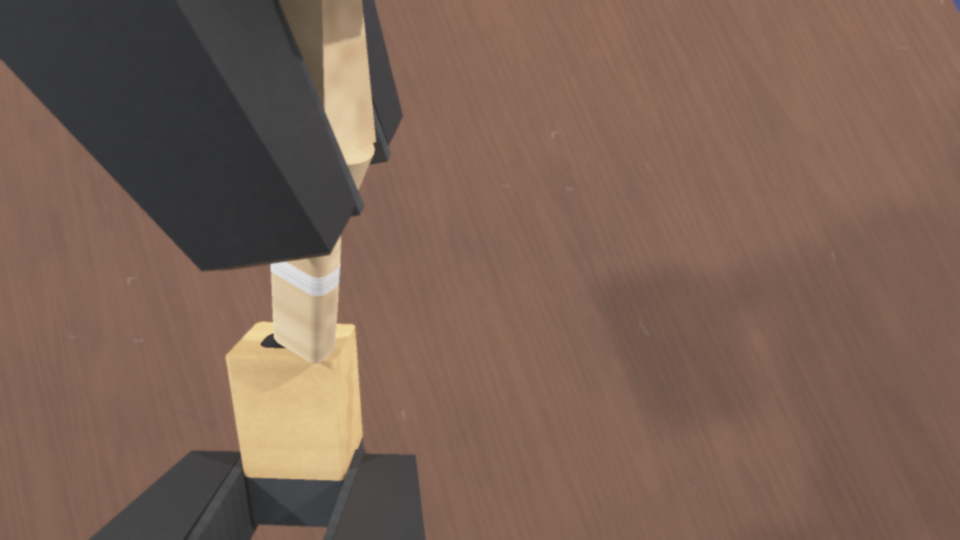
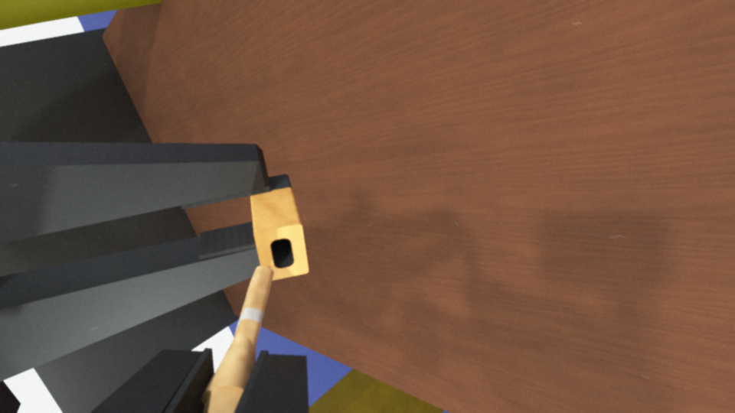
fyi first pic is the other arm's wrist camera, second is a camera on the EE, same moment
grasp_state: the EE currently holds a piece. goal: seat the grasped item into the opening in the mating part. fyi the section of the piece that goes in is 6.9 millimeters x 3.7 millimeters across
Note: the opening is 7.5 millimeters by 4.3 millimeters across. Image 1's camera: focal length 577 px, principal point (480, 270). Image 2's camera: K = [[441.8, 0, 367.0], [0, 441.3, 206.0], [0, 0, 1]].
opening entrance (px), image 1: (293, 340)
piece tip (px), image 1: (304, 343)
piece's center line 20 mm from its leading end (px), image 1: (305, 192)
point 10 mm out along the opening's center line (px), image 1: (285, 262)
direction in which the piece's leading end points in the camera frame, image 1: [-0.19, 0.77, 0.61]
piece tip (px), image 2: (262, 276)
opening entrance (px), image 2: (282, 253)
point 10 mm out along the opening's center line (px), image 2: (288, 283)
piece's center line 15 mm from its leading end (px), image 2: (244, 341)
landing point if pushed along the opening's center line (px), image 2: (261, 270)
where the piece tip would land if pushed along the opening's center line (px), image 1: (306, 360)
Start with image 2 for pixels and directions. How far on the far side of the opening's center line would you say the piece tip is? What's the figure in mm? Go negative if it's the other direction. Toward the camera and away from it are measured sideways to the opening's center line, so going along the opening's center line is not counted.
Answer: 3
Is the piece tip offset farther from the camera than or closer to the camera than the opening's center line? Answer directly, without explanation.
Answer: farther
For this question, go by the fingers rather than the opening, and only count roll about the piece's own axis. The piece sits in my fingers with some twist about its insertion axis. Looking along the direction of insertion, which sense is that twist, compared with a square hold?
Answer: Clockwise
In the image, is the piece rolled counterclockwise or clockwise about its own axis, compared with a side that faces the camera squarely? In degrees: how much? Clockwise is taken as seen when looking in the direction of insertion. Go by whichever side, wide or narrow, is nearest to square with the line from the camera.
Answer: 6 degrees clockwise
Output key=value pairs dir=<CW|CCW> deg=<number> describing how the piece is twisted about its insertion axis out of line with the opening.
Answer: dir=CW deg=26
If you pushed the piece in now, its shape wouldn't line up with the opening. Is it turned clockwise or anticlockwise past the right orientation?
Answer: It's turned clockwise past it.
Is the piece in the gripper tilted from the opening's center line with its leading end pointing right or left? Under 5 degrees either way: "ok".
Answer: right
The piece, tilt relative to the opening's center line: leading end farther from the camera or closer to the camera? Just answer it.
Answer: closer
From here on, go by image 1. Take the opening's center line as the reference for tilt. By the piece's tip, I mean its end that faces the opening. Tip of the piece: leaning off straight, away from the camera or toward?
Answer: Away
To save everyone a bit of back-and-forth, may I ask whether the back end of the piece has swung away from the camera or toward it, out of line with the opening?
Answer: Toward
